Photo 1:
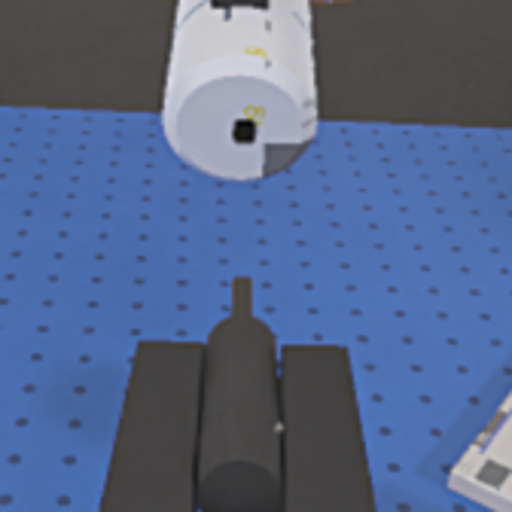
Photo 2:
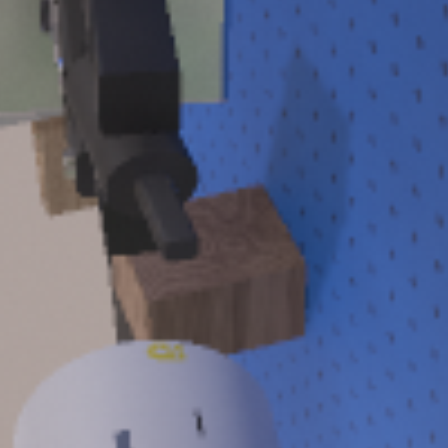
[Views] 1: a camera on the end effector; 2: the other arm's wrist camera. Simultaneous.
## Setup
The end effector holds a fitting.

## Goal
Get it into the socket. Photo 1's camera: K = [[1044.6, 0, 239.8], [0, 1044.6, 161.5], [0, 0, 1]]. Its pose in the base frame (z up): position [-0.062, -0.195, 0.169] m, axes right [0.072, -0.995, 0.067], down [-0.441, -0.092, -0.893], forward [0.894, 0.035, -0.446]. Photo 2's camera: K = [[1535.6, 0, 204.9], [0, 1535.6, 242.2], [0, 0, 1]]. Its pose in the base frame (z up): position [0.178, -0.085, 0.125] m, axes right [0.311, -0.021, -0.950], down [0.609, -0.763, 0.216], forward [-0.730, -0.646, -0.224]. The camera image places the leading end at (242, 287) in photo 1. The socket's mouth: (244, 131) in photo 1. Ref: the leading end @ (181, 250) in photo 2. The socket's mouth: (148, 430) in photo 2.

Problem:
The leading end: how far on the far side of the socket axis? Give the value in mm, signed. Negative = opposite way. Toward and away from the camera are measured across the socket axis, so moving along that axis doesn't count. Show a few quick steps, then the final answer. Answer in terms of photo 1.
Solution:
Photo 1: leading end at (242, 287), socket at (244, 131)
Photo 2: leading end at (181, 250), socket at (148, 430)
Let g be the gap along the axis, d the offset away from photo 1's camera, and s the offset to the right in photo 1
s ≈ 0.3 mm
In photo 1 it looks 21.1 mm out along the axis: 0.58 g + 0.81 d = 21.1
In photo 2 it looks 18.4 mm out along the axis: 0.69 g - 0.06 d - 0.72 s = 18.4
Solving: g = 27.5 mm, d = 6.3 mm
Final answer: +6.3

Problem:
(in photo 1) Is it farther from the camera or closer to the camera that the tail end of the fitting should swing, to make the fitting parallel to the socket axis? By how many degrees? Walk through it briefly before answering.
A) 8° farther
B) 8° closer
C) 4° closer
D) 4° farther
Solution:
Leading end at (242, 287)
30 mm back along its center line: (240, 446)
If it were straight, that would be at (236, 472)
The difference has a component of 23.9 px closer to the camera
At about 5.55 px/mm, that's 23.9 / 5.55 = 4.3 mm
Its tail end leans asin(4.3 / 30) = 8° that way, so its leading end points farther from the camera
Final answer: A

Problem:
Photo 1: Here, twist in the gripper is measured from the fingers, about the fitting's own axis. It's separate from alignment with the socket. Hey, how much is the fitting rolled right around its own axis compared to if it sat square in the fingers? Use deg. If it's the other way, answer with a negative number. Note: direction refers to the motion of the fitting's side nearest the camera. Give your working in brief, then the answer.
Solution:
Across its leading end, its midline runs from (231, 287) to (252, 287)
Square in the fingers, that would run from (231, 287) to (252, 287)
So it's rolled about 0°
Final answer: 0

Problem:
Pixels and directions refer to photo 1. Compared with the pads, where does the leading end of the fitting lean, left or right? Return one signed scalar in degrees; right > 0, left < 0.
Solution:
-1
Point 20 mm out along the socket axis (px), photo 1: (242, 216)
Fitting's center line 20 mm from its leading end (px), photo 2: (138, 153)
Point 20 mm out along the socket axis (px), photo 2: (129, 296)
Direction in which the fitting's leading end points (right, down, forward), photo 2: [0.27, 0.57, -0.78]
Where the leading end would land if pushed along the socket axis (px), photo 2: (215, 426)
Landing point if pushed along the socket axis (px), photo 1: (245, 164)

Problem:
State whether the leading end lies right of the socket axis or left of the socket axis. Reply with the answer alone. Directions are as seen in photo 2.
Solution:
Right
